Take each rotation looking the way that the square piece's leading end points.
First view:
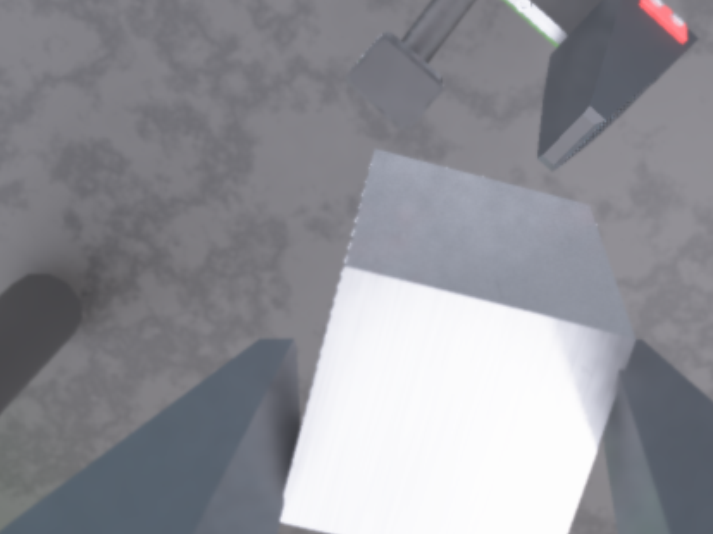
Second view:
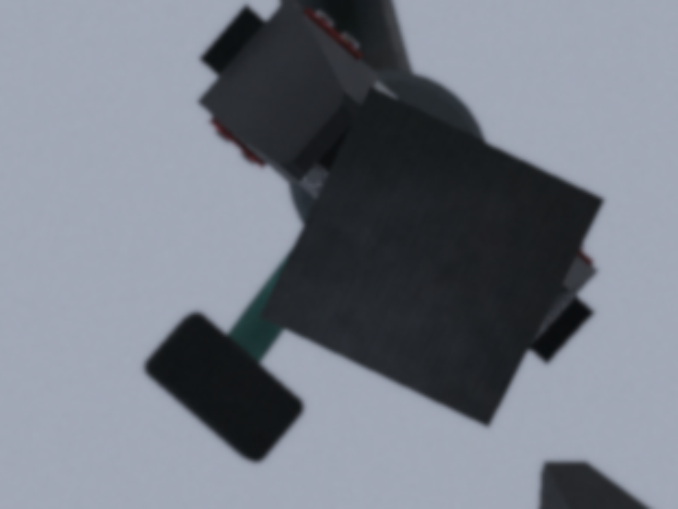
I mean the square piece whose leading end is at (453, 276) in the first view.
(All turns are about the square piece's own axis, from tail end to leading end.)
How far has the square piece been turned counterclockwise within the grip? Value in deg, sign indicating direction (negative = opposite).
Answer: -16

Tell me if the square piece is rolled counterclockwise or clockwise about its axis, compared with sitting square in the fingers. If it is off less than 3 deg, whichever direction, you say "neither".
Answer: clockwise
